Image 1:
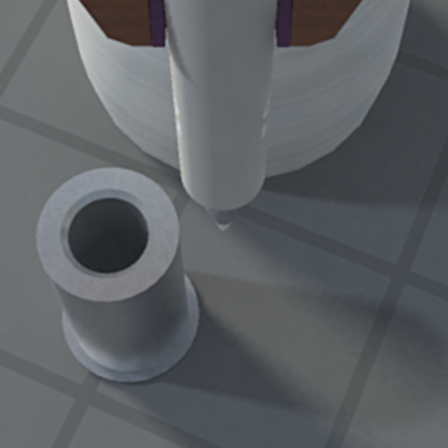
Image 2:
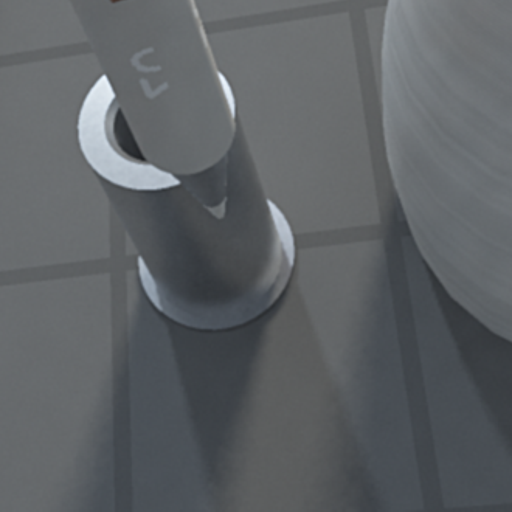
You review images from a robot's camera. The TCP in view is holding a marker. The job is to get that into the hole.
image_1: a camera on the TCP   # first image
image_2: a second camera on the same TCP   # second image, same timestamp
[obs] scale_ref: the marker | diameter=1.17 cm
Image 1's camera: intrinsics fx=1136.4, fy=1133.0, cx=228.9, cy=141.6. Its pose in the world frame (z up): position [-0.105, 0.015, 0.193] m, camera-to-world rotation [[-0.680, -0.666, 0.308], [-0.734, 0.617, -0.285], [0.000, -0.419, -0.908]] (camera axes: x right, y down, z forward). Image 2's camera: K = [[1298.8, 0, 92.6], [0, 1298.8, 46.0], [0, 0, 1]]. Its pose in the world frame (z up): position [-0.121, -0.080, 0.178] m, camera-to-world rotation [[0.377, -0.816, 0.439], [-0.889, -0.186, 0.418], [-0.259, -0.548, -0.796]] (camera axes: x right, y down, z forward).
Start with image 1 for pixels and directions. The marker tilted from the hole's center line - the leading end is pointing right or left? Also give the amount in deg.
0 deg

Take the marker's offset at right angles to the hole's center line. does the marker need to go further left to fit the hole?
yes

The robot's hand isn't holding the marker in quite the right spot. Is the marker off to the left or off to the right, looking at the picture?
It's off to the right.
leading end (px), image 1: [223, 227]
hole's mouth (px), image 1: [107, 232]
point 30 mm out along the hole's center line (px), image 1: [85, 154]
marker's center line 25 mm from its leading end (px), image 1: [222, 163]
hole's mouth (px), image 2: [155, 118]
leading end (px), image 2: [220, 214]
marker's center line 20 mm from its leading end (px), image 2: [189, 139]
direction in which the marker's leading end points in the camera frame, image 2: [0.26, 0.55, 0.80]
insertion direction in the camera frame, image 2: [0.26, 0.55, 0.80]
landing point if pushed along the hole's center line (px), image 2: [220, 214]
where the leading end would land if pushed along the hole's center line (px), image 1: [223, 227]

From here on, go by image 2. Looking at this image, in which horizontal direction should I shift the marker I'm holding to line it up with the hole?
To the left.
